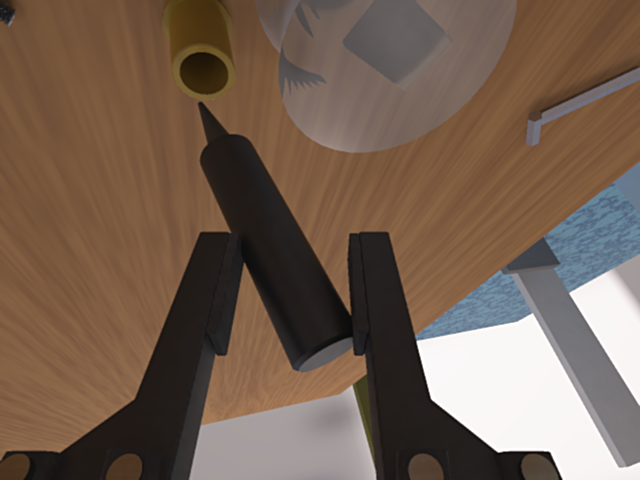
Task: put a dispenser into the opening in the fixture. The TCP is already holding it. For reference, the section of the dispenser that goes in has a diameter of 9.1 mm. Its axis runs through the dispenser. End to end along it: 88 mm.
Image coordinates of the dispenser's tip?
(200, 103)
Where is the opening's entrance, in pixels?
(204, 74)
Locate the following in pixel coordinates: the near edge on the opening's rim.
(202, 51)
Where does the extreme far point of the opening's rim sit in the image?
(206, 94)
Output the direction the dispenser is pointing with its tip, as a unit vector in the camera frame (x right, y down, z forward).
[-0.45, -0.76, 0.46]
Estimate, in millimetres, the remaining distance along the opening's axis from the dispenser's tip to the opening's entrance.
5.1 mm
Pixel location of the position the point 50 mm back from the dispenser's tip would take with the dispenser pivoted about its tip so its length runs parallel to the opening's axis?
(215, 233)
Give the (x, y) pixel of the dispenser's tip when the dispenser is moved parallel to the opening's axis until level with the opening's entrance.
(199, 93)
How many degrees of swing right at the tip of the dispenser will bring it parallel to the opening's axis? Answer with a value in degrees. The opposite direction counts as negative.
13
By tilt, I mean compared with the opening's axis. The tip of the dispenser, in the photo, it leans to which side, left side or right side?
left
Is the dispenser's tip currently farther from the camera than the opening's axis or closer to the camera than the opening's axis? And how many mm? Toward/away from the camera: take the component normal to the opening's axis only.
Farther, 6.8 mm
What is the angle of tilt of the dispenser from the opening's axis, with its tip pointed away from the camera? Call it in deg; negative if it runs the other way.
3
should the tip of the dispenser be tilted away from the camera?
no
